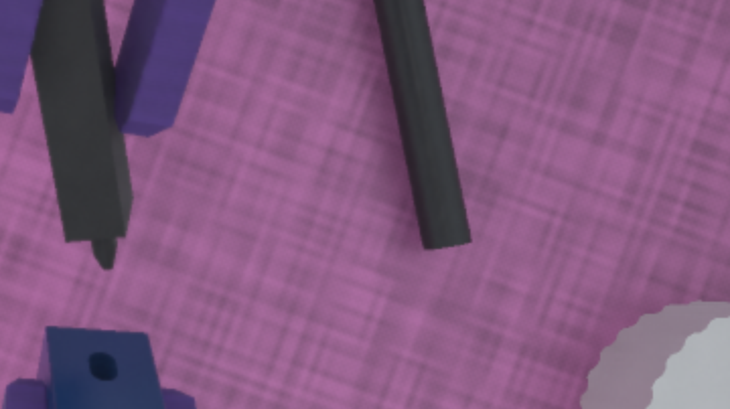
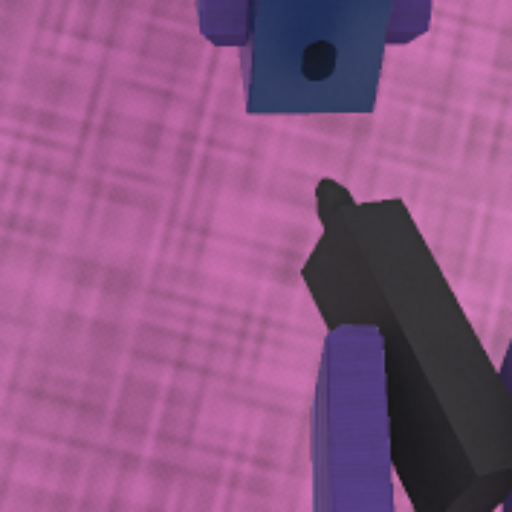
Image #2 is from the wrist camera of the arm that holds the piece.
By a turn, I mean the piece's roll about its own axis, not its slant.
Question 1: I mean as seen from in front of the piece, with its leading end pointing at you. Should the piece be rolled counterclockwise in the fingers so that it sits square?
No
